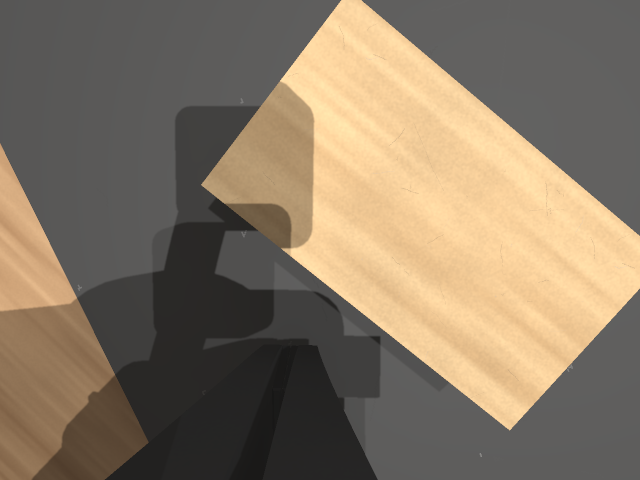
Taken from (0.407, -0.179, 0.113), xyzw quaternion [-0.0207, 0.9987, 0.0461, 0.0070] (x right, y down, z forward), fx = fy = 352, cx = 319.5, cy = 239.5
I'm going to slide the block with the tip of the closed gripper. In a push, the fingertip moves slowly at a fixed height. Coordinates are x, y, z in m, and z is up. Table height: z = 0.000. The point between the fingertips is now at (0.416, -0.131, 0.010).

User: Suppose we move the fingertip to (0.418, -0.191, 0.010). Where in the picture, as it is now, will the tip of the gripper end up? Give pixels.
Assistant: (289, 164)

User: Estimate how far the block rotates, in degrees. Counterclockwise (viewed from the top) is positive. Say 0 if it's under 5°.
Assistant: -29
